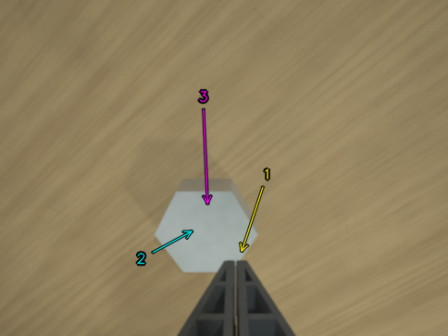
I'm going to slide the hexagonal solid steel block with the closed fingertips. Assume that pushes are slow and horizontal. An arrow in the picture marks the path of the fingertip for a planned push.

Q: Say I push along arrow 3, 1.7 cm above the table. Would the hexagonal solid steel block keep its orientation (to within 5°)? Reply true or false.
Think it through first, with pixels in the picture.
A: The push goes from [203, 109] to [207, 203].
In the picture, it goes mostly down.
The center of mass is at [207, 225].
The push's line passes through the center of mass.
Pushing down, through the center of mass, slides it with almost no turn.
Answer: true
